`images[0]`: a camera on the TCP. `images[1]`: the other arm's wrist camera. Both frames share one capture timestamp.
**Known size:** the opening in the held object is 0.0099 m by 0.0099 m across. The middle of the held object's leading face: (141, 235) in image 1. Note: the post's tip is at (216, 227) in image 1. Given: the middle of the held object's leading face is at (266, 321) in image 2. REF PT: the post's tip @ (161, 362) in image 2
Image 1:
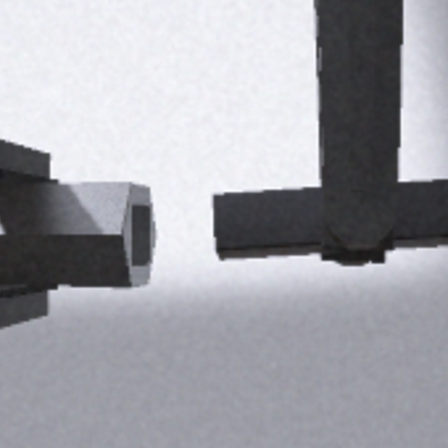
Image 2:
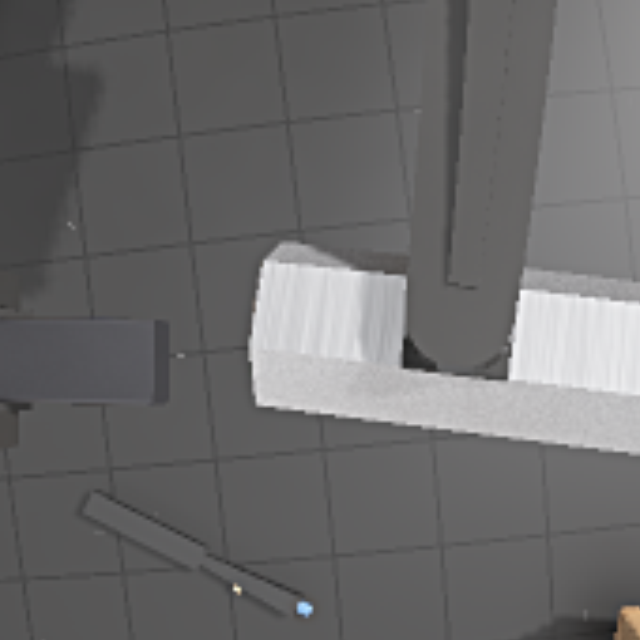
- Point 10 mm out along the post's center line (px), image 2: (249, 364)
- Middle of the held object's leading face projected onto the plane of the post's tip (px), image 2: (165, 320)
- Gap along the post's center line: 0.0117 m
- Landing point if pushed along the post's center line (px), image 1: (213, 230)
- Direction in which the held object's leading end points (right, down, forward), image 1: [0.97, 0.02, -0.26]
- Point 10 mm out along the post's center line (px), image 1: (156, 231)
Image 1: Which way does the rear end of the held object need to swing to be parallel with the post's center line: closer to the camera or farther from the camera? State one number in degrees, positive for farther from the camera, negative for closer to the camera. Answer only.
-7
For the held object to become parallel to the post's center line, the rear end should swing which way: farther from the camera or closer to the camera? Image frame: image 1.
Closer
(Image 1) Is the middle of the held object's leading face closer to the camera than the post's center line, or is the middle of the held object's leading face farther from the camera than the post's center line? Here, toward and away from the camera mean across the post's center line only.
Closer
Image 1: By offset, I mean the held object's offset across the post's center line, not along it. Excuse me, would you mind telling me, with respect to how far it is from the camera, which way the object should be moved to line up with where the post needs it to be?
Farther from the camera
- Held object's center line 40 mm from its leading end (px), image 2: (621, 364)
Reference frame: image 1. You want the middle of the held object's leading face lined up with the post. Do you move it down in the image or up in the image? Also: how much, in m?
Up, 0.0004 m
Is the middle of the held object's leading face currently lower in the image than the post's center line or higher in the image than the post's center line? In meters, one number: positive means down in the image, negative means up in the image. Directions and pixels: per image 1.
0.0004
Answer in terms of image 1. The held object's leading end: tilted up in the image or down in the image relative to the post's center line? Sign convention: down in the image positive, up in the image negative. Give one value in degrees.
4
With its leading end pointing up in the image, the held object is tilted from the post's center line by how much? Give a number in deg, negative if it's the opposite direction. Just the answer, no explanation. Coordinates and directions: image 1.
-4
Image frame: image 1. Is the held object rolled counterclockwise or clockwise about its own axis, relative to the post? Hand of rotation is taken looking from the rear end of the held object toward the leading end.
Clockwise
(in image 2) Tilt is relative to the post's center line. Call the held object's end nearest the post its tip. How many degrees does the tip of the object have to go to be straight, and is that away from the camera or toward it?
6°, toward the camera
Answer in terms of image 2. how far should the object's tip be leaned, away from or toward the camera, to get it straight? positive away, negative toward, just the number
-6°
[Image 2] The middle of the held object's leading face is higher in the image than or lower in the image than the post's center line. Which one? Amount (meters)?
Higher, 0.0048 m
